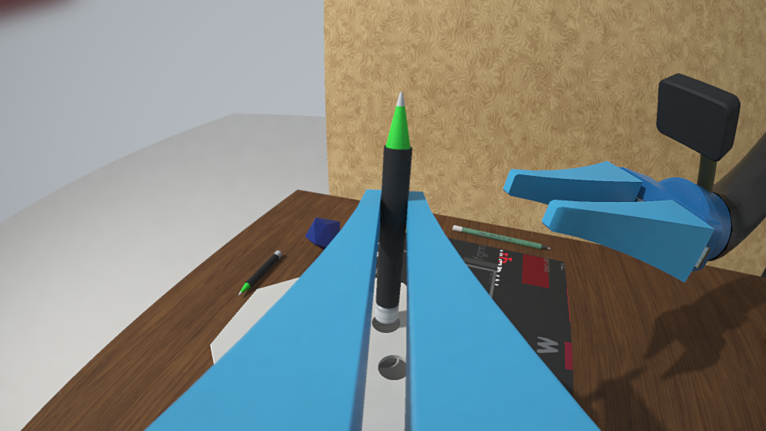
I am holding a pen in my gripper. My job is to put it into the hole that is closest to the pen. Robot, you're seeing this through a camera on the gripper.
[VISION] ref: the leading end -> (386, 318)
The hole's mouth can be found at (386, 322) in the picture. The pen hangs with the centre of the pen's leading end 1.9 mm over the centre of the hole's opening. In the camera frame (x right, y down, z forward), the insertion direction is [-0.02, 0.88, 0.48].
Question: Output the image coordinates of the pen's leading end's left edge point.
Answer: (377, 317)
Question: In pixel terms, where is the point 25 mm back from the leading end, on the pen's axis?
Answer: (390, 266)
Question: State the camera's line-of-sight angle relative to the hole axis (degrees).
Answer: 43
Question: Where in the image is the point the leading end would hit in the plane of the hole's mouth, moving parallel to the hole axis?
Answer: (386, 321)
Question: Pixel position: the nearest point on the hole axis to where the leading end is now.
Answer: (386, 319)
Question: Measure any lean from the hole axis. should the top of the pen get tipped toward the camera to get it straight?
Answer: yes
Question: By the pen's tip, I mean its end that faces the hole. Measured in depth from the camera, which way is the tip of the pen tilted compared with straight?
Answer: Toward the camera
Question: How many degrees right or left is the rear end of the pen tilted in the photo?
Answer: 2° right.
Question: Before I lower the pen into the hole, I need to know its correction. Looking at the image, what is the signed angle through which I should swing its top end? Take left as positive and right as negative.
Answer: 2°
